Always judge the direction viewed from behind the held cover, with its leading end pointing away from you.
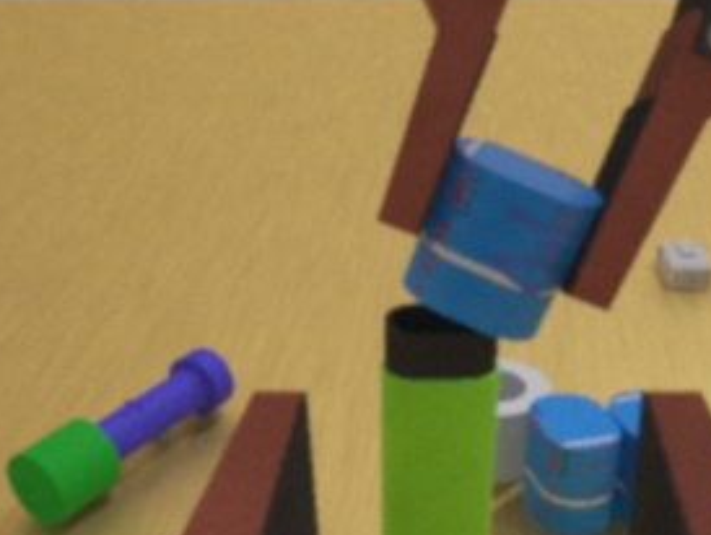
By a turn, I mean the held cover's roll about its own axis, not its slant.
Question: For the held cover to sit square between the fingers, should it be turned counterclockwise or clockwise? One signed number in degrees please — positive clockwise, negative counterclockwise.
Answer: -7
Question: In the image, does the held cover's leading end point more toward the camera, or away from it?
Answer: away
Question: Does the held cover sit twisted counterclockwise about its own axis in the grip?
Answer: no
